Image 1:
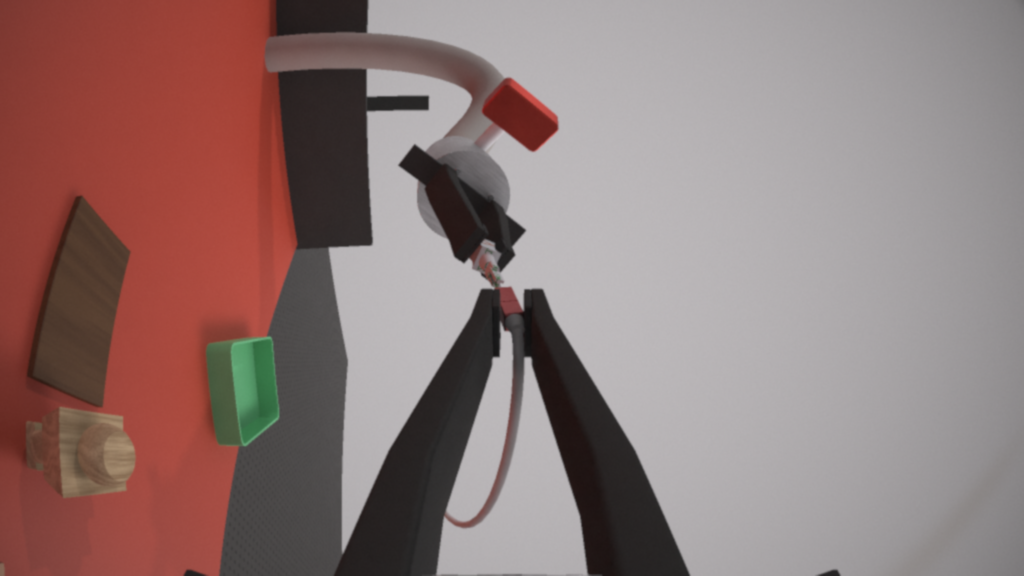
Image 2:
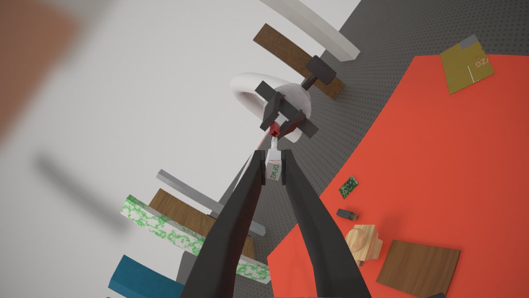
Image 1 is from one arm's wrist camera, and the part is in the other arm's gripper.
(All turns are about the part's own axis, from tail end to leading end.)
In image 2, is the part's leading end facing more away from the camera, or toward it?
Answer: Away
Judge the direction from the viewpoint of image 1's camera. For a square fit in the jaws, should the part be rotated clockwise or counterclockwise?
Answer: Clockwise
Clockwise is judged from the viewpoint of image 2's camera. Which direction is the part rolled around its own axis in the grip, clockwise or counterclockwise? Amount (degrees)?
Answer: Clockwise, 14°
